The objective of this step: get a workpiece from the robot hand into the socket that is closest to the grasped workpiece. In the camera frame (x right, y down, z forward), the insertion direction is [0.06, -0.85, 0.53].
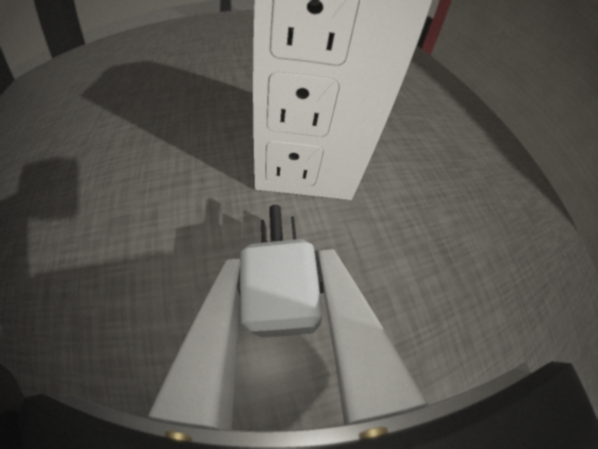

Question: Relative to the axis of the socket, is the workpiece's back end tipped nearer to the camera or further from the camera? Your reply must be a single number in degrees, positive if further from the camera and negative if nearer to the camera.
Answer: 0

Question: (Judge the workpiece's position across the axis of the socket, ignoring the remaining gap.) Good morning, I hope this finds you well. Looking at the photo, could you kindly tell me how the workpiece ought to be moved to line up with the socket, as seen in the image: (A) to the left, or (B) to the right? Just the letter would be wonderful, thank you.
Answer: B

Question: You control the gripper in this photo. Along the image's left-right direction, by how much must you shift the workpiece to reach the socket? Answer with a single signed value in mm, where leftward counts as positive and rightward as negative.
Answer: -5 mm

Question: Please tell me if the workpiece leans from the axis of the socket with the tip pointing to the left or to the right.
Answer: Left

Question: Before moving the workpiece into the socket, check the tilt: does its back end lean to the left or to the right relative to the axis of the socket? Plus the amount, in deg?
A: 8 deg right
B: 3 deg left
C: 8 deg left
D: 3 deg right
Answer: A

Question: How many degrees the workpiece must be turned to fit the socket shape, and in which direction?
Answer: 9° clockwise

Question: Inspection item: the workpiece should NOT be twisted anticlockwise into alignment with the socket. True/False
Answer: True

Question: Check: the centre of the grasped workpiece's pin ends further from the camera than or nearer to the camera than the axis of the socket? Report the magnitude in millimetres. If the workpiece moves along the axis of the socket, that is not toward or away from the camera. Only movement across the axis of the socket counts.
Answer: 3 mm further

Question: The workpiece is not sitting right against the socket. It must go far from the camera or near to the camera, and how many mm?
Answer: Near to the camera, by 3 mm.
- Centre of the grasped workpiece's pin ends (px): [276, 214]
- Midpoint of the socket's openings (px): [292, 165]
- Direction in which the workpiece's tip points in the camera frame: [-0.08, -0.85, 0.52]
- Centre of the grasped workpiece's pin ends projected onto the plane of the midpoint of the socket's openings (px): [282, 169]
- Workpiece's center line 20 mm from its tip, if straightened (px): [271, 259]
